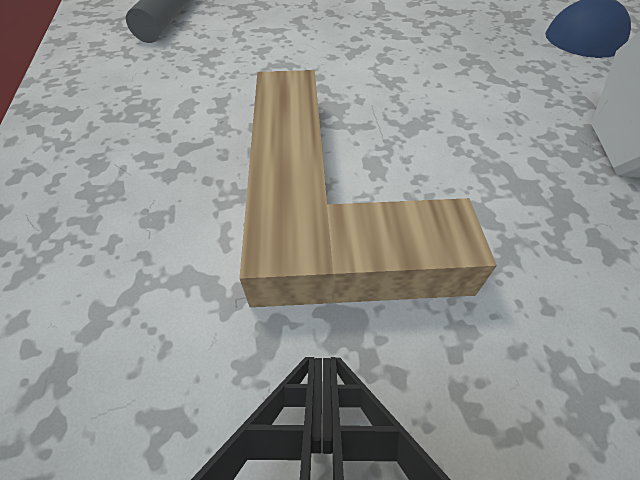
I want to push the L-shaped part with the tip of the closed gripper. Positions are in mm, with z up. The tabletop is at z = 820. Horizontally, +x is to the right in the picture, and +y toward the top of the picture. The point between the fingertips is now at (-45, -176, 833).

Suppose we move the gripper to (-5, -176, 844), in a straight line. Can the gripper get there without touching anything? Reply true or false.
true

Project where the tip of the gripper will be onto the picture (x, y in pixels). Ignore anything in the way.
(477, 349)

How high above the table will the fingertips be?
24 mm
